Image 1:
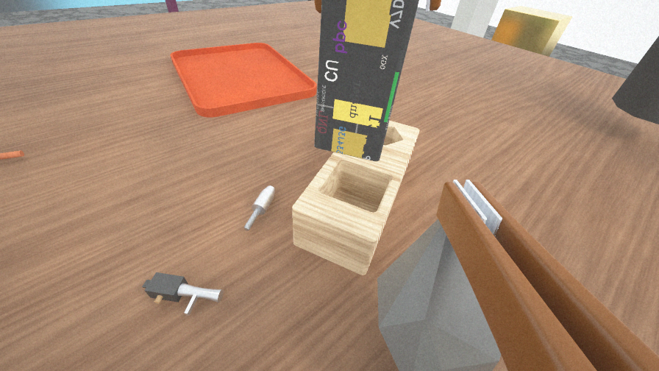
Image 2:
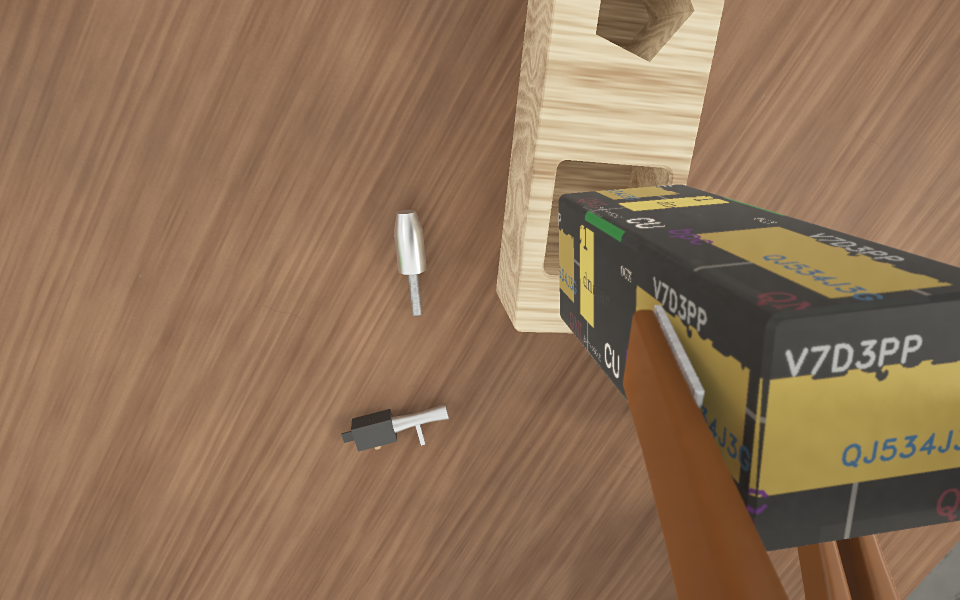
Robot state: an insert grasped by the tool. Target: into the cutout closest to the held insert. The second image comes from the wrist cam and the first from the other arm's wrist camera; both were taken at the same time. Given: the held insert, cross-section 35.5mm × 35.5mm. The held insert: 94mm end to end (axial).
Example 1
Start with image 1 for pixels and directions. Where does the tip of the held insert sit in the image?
x=352, y=138
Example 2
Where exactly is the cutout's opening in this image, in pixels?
x=356, y=182
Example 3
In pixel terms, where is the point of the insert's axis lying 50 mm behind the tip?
x=367, y=44
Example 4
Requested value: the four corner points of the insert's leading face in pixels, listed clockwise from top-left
x=331, y=119, x=385, y=130, x=377, y=162, x=315, y=147
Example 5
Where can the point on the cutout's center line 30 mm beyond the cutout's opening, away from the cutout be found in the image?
x=364, y=144
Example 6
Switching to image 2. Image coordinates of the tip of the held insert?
x=621, y=253
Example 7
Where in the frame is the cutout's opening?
x=606, y=223
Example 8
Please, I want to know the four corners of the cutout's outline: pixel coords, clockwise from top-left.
x=558, y=159, x=672, y=168, x=650, y=280, x=542, y=275
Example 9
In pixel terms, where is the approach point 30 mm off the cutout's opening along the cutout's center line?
x=643, y=247
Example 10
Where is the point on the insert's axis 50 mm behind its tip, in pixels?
x=712, y=314
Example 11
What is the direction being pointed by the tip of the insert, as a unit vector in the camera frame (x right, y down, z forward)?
[-0.15, -0.31, 0.94]
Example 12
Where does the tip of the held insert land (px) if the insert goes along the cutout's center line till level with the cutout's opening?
x=585, y=225
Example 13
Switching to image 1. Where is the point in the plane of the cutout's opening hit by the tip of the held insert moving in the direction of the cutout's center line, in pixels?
x=346, y=180
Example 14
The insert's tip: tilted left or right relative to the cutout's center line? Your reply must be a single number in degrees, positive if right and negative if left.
0
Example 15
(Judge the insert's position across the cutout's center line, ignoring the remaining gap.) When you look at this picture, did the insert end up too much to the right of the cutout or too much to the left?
left
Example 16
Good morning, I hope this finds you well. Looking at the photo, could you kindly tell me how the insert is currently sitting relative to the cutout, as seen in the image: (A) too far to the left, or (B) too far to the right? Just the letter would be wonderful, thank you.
A
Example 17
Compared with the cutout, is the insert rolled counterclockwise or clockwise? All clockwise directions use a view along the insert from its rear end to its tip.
counterclockwise
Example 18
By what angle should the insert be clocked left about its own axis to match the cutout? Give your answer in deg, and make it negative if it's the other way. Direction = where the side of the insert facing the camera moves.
9
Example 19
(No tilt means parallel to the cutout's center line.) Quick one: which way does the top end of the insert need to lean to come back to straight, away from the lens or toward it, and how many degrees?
Toward the lens, 2°
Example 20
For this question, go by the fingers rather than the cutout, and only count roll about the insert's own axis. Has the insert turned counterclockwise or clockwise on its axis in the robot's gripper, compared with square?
counterclockwise
